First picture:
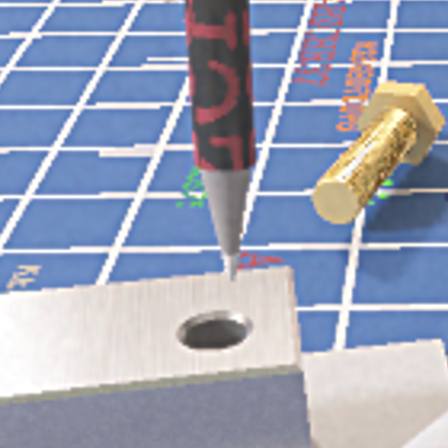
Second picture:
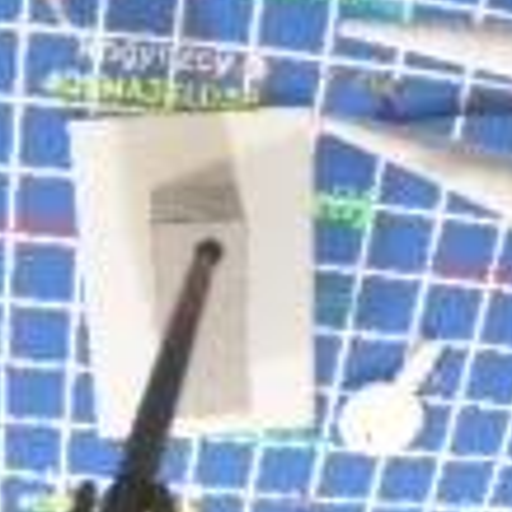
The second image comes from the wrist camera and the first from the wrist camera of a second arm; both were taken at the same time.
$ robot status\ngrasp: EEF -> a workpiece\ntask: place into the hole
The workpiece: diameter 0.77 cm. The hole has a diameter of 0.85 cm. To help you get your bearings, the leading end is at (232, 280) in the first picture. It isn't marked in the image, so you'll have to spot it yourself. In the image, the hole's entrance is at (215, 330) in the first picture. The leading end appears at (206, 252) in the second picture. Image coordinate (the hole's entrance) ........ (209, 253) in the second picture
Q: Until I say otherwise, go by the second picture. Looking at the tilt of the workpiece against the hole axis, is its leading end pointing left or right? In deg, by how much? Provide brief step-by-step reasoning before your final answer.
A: Leading end at (206, 252)
50 mm back along its center line: (186, 316)
If it were straight, that would be at (217, 329)
The difference has a component of 28.9 px left
At about 4.21 px/mm, that's 28.9 / 4.21 = 6.9 mm
Its tail end leans asin(6.9 / 50) = 8° that way, so its leading end points right
So: 8° right
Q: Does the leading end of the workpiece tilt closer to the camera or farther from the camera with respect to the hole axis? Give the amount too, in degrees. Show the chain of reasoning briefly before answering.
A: Leading end at (206, 252)
50 mm back along its center line: (186, 316)
If it were straight, that would be at (217, 329)
The difference has a component of 15.4 px closer to the camera
At about 3.77 px/mm, that's 15.4 / 3.77 = 4.1 mm
Its tail end leans asin(4.1 / 50) = 5° that way, so its leading end points farther from the camera
So: 5° farther
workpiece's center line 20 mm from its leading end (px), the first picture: (223, 130)
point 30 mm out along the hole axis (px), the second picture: (215, 295)
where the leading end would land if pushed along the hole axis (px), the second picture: (205, 244)
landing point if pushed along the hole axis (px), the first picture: (238, 323)
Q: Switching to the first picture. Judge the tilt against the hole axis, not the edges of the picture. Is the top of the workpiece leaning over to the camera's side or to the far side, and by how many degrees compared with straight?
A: To the far side, 8 degrees.
